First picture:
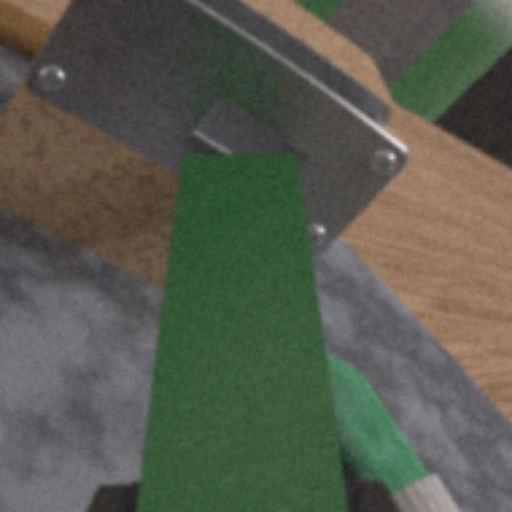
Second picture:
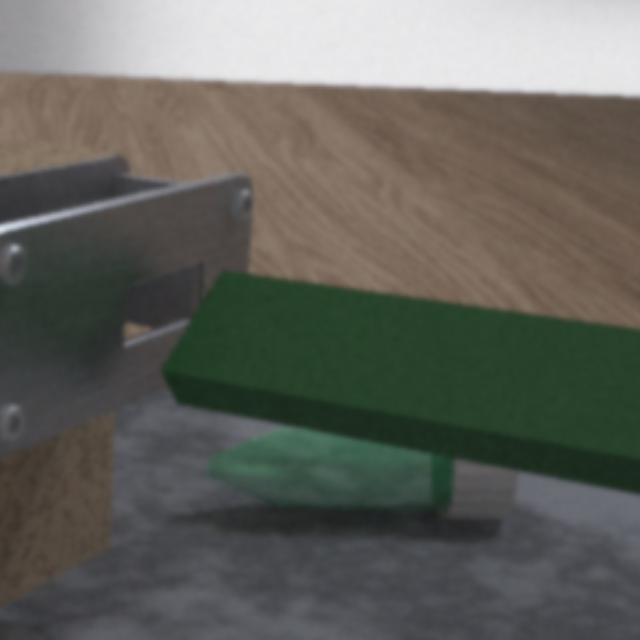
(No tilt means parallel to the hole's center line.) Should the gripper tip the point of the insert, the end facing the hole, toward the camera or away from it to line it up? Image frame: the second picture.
Toward the camera
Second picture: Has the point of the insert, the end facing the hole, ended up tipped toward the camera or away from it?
Away from it
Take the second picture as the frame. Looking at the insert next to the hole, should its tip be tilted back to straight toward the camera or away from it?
Its tip should be tilted back toward the camera.
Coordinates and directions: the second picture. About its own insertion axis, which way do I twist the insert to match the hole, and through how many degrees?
Clockwise, through 36 degrees.
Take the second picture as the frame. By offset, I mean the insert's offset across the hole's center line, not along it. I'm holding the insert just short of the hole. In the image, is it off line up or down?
down
